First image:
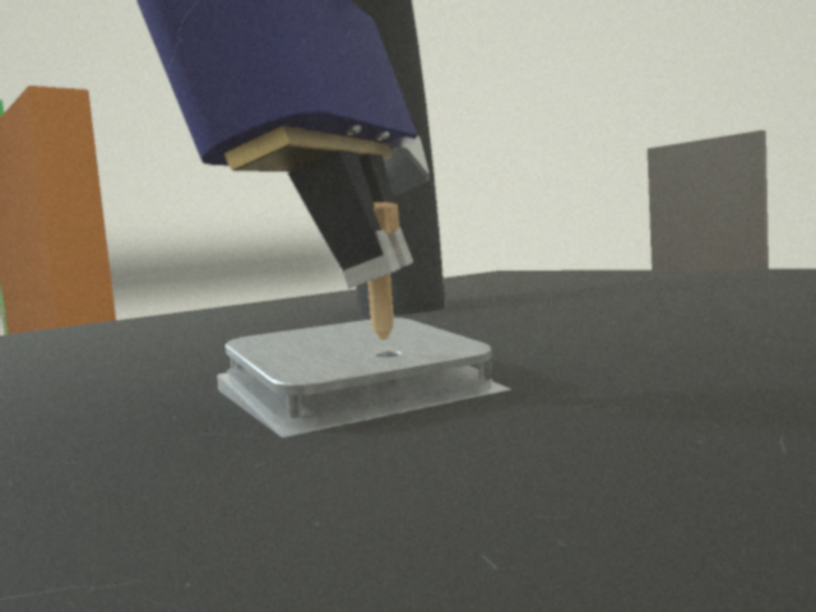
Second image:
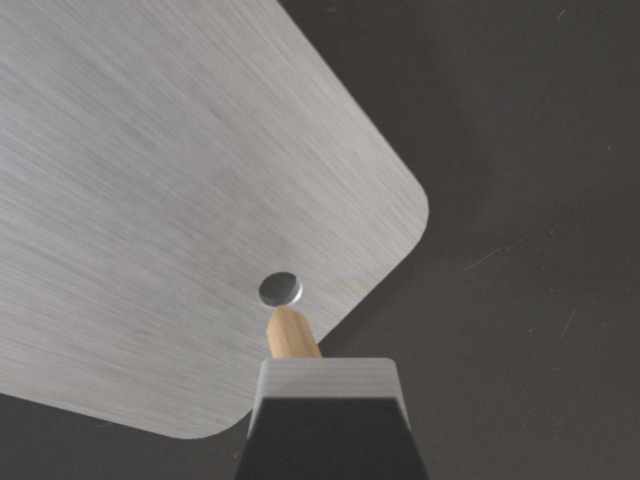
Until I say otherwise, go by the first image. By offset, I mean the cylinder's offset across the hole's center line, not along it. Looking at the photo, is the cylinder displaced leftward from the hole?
Yes

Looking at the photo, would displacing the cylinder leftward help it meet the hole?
No

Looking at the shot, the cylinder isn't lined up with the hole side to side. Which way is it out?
Left

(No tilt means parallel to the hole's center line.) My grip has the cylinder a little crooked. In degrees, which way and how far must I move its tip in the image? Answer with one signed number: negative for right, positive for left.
2°

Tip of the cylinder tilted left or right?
Right

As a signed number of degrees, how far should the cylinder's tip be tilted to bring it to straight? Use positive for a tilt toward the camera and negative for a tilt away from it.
+6°

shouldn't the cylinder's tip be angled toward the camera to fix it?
yes
